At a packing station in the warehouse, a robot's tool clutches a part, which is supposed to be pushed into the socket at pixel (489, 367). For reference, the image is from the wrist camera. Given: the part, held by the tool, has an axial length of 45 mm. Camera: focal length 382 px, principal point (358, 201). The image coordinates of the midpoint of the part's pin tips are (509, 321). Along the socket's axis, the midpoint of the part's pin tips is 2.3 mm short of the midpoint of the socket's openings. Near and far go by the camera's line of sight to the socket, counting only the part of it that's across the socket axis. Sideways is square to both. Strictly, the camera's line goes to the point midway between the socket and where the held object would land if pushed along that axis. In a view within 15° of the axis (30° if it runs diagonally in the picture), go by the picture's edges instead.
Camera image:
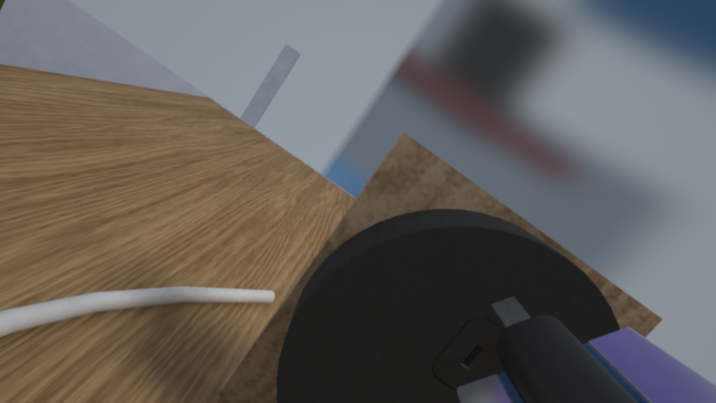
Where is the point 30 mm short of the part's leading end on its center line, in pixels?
(566, 401)
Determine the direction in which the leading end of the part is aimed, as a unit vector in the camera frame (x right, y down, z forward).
[0.01, -0.23, 0.97]
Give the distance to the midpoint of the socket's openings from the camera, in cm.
12.8 cm
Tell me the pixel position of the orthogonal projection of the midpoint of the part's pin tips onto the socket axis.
(492, 373)
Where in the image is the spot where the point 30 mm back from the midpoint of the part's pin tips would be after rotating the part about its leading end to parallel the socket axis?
(567, 399)
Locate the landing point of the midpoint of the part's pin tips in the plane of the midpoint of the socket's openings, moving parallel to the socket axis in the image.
(506, 317)
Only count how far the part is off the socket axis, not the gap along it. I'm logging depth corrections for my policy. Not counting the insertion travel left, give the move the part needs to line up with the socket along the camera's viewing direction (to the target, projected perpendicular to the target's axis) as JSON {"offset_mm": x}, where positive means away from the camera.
{"offset_mm": 11.8}
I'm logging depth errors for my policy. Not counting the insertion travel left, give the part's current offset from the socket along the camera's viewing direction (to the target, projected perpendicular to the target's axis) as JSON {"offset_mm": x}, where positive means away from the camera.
{"offset_mm": -11.8}
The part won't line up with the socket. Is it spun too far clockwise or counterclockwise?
It's spun 32.8° too far clockwise.
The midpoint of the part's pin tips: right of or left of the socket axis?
Right
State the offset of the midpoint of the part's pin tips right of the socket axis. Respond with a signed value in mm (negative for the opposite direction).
11.6
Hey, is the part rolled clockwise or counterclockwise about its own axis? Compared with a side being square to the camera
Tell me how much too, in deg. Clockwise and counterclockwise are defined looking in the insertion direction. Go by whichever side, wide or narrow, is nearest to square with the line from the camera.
Clockwise, 13.8°
